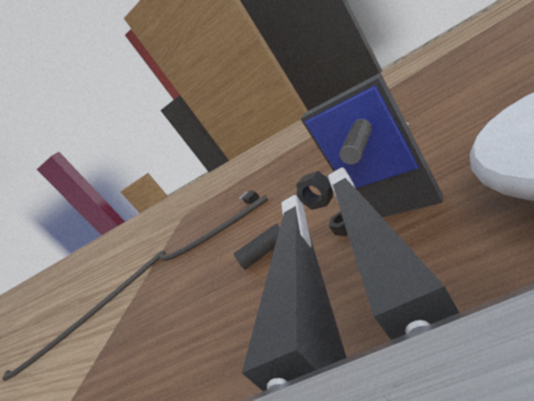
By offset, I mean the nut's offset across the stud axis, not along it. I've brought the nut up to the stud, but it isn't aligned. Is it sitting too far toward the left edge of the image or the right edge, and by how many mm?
The left edge, 7.6 mm
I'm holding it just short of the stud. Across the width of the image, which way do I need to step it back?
To the right.
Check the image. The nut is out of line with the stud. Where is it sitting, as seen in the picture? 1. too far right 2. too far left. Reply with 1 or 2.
2
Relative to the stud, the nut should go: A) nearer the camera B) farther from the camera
A
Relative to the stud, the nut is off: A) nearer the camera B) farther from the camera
B
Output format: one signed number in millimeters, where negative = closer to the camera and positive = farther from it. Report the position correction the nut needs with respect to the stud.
-22.9
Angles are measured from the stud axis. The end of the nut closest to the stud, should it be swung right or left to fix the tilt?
It should be swung left.
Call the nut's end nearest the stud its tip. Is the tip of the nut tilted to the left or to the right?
The tip is tilted to the right.
